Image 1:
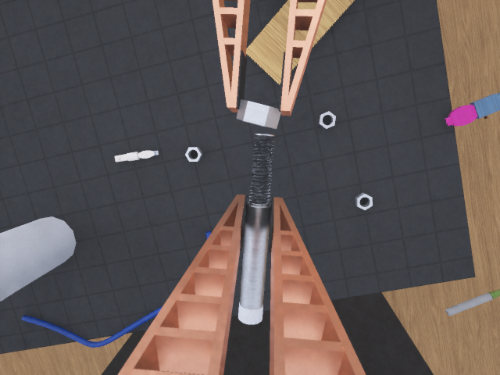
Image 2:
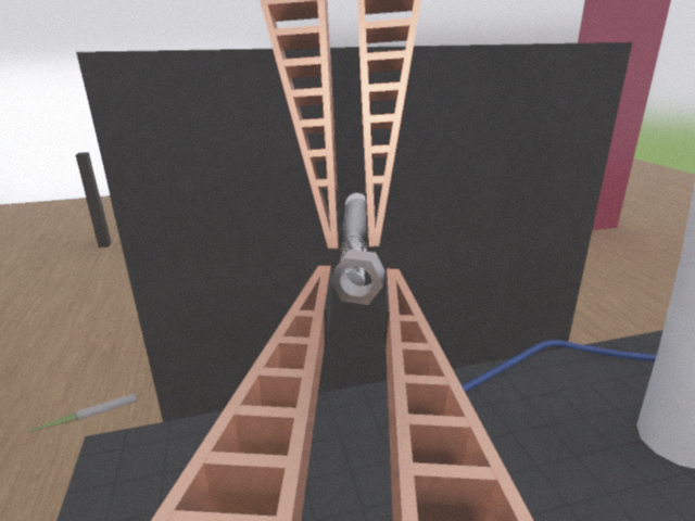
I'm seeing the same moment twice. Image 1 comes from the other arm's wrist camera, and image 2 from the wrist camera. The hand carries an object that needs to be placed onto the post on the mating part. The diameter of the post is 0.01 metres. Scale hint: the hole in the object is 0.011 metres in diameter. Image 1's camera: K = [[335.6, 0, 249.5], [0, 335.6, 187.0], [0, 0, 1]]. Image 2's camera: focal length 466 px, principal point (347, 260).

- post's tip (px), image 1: (264, 134)
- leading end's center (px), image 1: (256, 123)
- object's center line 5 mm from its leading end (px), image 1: (259, 112)
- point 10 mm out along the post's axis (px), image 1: (266, 111)
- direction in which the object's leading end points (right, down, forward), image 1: [-0.24, 0.94, 0.22]
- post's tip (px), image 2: (351, 283)
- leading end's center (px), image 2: (361, 271)
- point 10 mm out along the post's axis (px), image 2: (350, 296)
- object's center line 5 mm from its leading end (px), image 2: (358, 277)
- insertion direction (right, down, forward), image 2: [0.04, -0.43, 0.90]
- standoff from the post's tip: 4.0 mm
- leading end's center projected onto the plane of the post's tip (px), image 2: (361, 266)
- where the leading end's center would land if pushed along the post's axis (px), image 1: (255, 133)
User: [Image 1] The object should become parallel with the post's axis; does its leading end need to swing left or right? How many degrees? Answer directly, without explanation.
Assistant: right, 10.2°
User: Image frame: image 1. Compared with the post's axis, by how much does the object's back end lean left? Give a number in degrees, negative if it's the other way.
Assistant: -10.2
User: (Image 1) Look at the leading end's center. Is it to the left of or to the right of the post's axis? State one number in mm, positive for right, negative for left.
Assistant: -4.0
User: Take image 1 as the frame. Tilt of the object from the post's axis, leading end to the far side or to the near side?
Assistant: far side
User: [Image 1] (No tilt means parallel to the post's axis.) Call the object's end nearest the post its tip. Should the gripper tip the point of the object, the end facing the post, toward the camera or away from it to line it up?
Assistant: Toward the camera
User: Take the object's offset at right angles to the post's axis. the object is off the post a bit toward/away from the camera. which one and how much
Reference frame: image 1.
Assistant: toward, 6.3 mm
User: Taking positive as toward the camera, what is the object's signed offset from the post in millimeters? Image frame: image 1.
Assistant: +6.3 mm
